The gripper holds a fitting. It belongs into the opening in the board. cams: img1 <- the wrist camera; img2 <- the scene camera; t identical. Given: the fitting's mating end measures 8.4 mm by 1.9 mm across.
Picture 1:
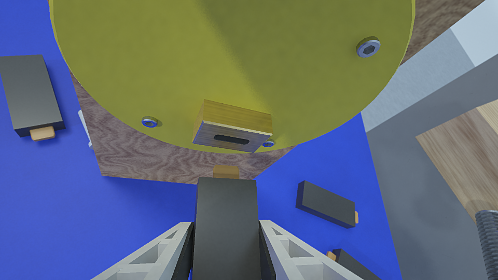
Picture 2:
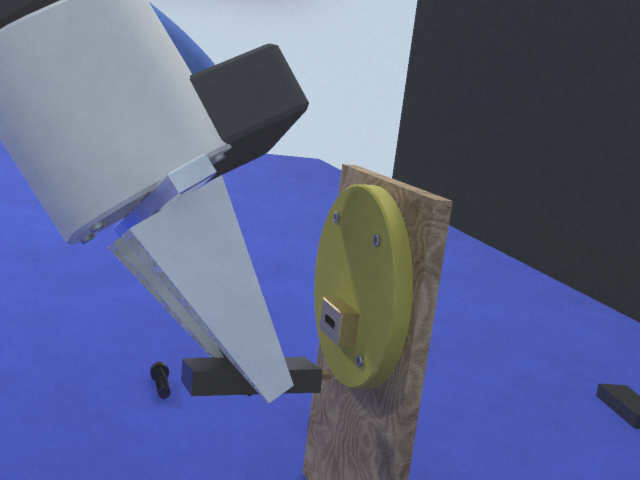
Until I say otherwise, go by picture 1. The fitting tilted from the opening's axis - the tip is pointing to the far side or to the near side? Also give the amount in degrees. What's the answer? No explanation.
0°
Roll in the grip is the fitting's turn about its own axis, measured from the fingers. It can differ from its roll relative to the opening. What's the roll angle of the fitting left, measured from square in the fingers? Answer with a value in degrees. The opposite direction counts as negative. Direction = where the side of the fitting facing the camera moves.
-11
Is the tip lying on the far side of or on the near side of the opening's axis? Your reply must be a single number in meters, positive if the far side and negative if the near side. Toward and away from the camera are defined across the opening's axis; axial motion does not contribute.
0.0175
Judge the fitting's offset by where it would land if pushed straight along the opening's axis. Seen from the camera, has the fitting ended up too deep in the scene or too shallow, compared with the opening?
Too deep
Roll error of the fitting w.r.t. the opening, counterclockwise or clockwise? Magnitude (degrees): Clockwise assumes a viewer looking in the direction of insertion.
counterclockwise, 8°
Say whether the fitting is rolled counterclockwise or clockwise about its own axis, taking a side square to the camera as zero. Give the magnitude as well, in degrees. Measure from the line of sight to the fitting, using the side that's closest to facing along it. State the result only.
clockwise, 11°
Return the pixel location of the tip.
(226, 166)
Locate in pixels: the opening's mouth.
(231, 139)
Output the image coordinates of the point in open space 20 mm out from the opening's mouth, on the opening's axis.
(232, 220)
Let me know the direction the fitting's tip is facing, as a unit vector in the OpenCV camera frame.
[-0.04, -0.88, 0.48]
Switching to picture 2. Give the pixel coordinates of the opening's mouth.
(329, 321)
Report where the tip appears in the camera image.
(327, 373)
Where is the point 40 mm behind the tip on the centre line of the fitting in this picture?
(210, 376)
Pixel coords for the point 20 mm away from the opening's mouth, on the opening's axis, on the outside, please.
(273, 320)
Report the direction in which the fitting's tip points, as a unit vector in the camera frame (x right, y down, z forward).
[0.93, 0.04, 0.36]
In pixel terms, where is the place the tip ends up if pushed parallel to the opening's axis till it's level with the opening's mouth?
(327, 373)
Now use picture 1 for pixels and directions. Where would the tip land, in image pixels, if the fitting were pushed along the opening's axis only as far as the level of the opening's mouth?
(226, 165)
